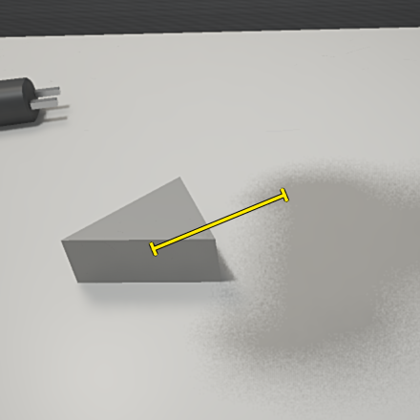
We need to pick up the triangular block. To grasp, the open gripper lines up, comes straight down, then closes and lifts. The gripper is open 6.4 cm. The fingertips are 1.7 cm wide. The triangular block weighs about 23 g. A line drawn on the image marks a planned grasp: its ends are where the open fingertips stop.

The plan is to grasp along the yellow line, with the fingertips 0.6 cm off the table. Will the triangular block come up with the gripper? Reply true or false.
false
